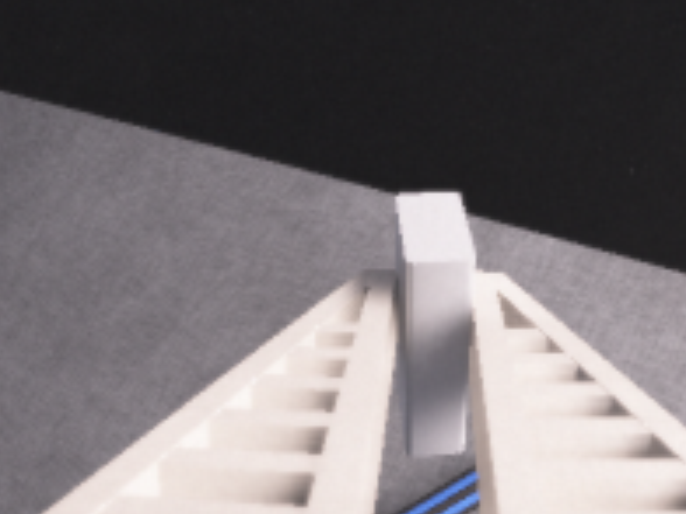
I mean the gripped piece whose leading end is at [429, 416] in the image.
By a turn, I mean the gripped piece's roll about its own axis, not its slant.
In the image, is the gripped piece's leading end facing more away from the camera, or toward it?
away
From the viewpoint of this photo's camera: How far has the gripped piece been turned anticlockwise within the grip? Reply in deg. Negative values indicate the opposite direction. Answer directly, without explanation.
8
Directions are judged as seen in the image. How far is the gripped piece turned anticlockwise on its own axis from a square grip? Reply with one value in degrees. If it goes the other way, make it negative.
8
